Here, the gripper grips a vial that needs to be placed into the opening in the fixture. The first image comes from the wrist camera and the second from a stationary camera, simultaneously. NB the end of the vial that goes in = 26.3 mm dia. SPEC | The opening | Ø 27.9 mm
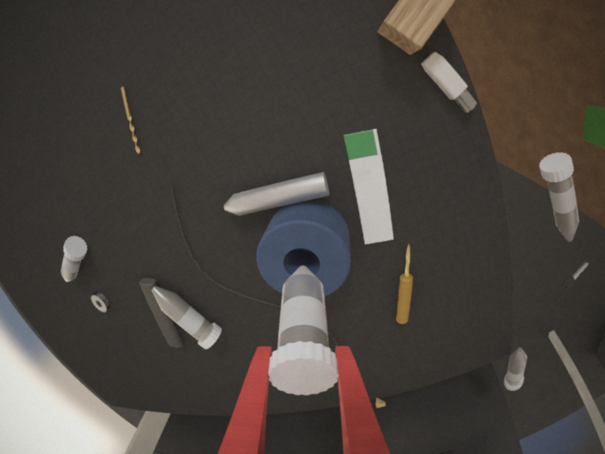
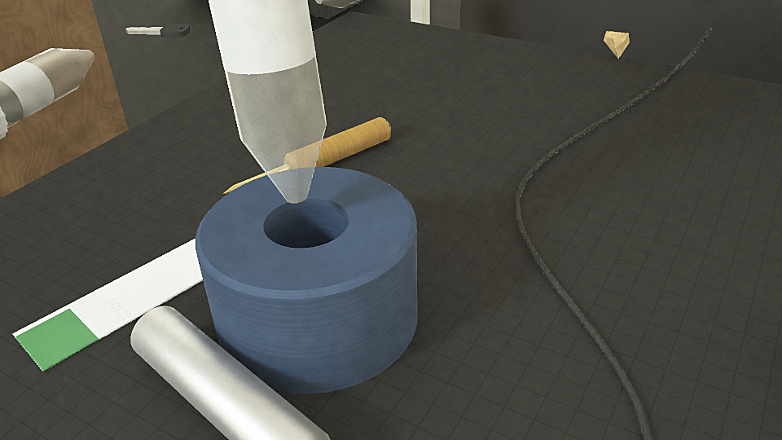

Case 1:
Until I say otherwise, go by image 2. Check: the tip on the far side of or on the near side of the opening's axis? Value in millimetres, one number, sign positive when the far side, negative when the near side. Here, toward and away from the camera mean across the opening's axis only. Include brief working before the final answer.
Image 2: tip at (296, 198), opening at (306, 221)
Image 1: tip at (303, 269), opening at (301, 264)
Let g be the gap along the axis, d the offset away from image 2's camera, and s the offset to the right in image 2
s ≈ -2.1 mm
In image 2 it looks 7.8 mm out along the axis: 0.82 g + 0.57 d = 7.8
In image 1 it looks 1.8 mm across the axis (right is positive): 0.98 d - 0.19 s = 1.8
Solving: g = 8.5 mm, d = 1.4 mm
So: 1.4

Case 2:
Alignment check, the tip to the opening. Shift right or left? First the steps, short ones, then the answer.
Tip at (296, 198), opening at (306, 221)
Gap along the axis ≈ 8.6 mm
Pushed straight in, it lands at (299, 220)
Its miss has a component of 6.4 px left
Scale that way ≈ 3.09 px/mm
Offset = 6.4 / 3.09 = 2.1 mm
So: right

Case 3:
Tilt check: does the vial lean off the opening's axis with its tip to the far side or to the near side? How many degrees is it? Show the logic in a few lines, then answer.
If it were straight, the vial would be seen about 57° from end-on
It's seen about 64° from end-on
Its back end leans 64 - 57 = 7° to the far side, so its tip points to the near side
So: near side, 7 deg

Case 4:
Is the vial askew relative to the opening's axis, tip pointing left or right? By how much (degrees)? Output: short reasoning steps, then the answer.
Tip at (296, 198)
50 mm back along its center line: (266, 43)
If it were straight, that would be at (276, 47)
The difference has a component of 9.3 px left
At about 3.61 px/mm, that's 9.3 / 3.61 = 2.6 mm
Its back end leans asin(2.6 / 50) = 3° that way, so its tip points right
So: right, 3 deg

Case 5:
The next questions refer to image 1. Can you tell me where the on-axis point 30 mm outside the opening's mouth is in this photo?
(296, 289)

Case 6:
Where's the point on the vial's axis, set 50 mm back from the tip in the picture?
(303, 318)

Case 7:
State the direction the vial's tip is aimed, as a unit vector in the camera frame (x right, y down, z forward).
[0.00, -0.44, 0.90]

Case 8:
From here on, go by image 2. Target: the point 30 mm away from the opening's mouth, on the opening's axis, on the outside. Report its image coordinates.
(296, 140)

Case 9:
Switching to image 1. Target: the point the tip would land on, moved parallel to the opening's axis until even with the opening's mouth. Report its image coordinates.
(304, 262)

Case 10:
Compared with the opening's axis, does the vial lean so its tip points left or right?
left
